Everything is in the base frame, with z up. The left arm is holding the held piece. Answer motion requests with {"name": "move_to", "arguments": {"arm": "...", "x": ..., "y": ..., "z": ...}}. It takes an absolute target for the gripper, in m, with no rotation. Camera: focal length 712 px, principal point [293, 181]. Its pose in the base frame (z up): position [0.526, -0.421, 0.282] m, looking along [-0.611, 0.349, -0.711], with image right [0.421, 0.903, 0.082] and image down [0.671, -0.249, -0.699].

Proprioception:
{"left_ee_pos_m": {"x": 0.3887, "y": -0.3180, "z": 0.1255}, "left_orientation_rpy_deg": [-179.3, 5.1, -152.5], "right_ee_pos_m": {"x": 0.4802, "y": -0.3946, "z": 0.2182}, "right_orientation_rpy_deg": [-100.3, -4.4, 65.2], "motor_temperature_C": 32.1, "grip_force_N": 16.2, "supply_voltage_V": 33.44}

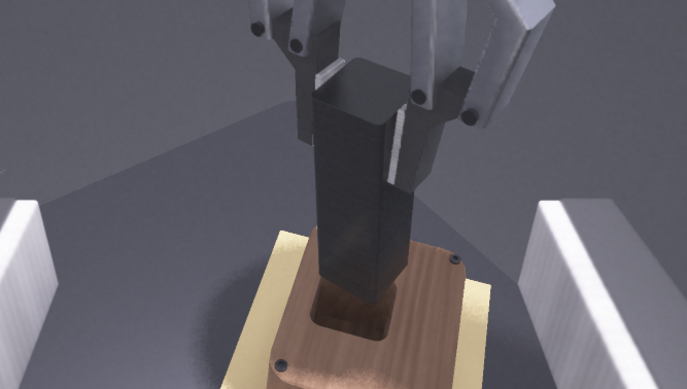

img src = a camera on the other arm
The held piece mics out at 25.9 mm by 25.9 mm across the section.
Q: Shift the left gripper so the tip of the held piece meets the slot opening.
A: {"name": "move_to", "arguments": {"arm": "left", "x": 0.3906, "y": -0.3200, "z": 0.1070}}
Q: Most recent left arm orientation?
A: [-179.3, 5.1, -152.5]
